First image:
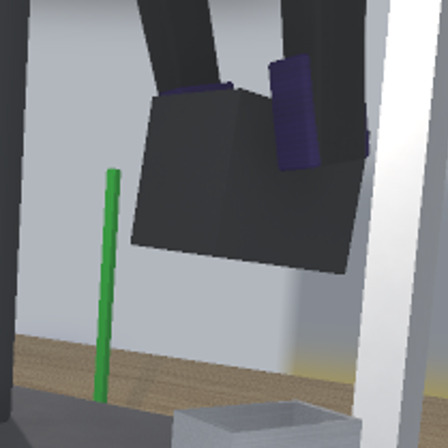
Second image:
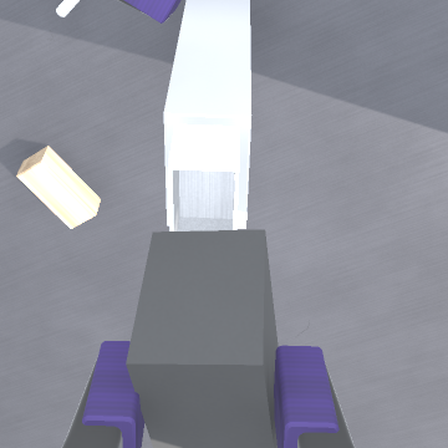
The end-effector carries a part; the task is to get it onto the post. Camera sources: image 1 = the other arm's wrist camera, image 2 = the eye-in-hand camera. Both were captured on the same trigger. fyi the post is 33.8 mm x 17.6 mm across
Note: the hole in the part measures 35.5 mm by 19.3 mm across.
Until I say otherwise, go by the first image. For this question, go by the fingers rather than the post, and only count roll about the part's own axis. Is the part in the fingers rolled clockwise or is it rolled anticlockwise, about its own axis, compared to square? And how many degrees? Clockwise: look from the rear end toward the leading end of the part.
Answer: 8 degrees anticlockwise

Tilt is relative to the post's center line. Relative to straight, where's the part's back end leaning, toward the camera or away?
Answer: It's leaning away from the camera.

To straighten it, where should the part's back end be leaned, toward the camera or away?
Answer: It should be leaned toward the camera.

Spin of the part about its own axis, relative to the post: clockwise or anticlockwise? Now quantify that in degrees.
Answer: 7 degrees anticlockwise

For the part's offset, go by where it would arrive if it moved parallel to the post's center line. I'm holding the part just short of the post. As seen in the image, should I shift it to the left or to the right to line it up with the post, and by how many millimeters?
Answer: To the right, 8.0 mm

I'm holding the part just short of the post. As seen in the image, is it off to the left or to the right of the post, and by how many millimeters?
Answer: To the left, 8.0 mm

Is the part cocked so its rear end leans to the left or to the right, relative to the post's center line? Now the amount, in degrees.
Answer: 5 degrees right

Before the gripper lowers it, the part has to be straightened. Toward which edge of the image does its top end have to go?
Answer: Left

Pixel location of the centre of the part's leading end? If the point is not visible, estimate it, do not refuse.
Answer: (238, 260)

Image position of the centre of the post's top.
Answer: (268, 414)

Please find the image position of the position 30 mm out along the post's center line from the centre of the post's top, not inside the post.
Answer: (280, 266)

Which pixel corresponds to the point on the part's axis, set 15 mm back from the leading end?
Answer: (251, 185)

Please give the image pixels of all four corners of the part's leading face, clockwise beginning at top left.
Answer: (129, 244), (257, 262), (345, 275), (214, 257)

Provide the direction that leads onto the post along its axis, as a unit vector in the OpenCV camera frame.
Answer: [-0.05, 0.99, 0.10]

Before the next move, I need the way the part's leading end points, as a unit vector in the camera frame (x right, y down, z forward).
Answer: [-0.14, 0.99, 0.09]

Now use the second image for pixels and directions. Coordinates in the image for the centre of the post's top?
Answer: (203, 217)

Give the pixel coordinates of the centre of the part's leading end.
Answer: (219, 293)

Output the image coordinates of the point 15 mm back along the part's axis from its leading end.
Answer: (214, 357)

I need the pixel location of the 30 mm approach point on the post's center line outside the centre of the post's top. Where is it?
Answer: (195, 309)

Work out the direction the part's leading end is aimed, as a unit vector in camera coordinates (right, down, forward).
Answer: [0.10, -0.56, 0.83]

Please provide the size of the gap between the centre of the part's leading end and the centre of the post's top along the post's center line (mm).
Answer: 30.7

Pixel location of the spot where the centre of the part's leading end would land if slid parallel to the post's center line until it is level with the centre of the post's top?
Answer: (223, 199)

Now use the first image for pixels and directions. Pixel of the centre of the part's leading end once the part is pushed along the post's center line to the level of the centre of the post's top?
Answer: (227, 410)

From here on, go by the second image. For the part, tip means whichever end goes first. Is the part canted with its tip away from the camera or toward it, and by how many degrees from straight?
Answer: Tip toward the camera, 5°

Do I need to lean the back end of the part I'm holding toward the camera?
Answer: Yes.
